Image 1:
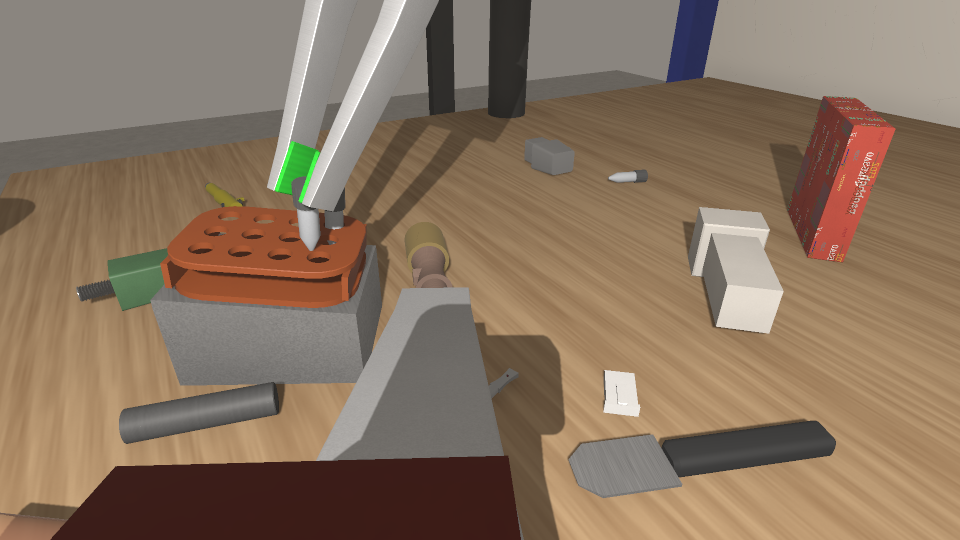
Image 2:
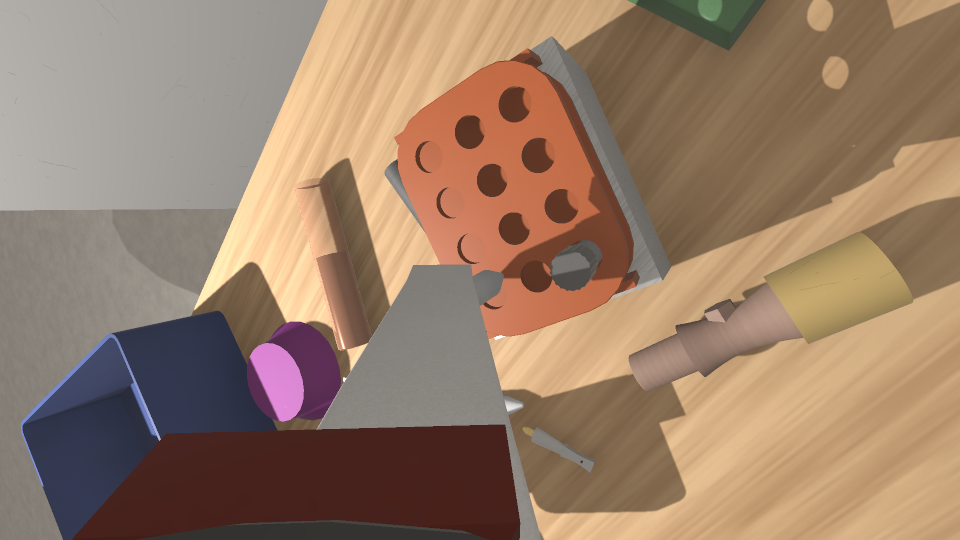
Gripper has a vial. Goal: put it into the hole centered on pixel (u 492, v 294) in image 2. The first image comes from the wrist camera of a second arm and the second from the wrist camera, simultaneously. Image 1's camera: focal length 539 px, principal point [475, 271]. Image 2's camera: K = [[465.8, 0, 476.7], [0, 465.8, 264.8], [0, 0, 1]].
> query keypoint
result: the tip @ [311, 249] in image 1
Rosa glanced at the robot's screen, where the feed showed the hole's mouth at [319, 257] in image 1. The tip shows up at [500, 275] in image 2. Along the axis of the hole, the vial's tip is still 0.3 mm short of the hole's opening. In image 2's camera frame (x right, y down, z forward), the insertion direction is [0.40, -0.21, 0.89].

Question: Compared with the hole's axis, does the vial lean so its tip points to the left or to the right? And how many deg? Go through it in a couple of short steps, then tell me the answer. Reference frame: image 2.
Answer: Tip at [500, 275]
10 mm back along its center line: [487, 284]
If it were straight, that would be at [490, 282]
The difference has a component of 3.6 px to the left
At about 2.71 px/mm, that's 3.6 / 2.71 = 1.3 mm
Its back end leans asin(1.3 / 10) = 7° that way, so its tip points to the right
=> Right, 7 deg
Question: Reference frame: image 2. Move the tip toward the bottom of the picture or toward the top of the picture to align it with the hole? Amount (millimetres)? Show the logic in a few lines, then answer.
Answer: Tip at [500, 275], hole at [492, 294]
Gap along the axis ≈ 0.3 mm
Pushed straight in, it lands at [501, 275]
Its miss has a component of 19.9 px toward the top of the picture
Scale that way ≈ 2.64 px/mm
Offset = 19.9 / 2.64 = 7.5 mm
=> Down, 7.5 mm
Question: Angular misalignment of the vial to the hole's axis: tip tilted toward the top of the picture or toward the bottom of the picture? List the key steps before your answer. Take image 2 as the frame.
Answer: Tip at [500, 275]
10 mm back along its center line: [487, 284]
If it were straight, that would be at [490, 282]
The difference has a component of 2.3 px toward the bottom of the picture
At about 2.81 px/mm, that's 2.3 / 2.81 = 0.8 mm
Its back end leans asin(0.8 / 10) = 5° that way, so its tip points toward the top of the picture
=> Up
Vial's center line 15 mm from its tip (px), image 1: [309, 224]
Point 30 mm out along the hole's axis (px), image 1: [316, 199]
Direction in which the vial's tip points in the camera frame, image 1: [-0.12, 0.77, 0.63]
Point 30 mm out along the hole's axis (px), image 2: [456, 319]
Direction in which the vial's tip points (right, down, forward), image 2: [0.52, -0.27, 0.81]
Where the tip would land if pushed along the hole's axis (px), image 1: [311, 250]
